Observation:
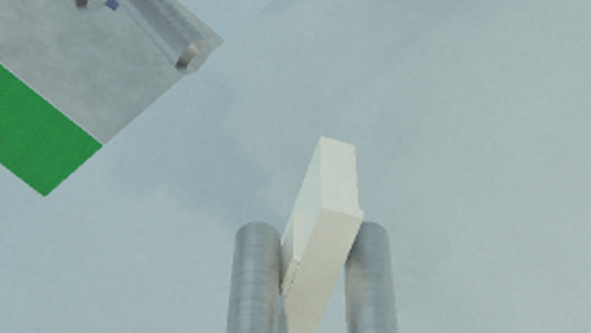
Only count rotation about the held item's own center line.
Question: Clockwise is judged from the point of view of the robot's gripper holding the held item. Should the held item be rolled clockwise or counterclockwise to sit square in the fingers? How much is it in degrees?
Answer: counterclockwise, 18°

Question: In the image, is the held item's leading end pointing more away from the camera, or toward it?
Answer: away
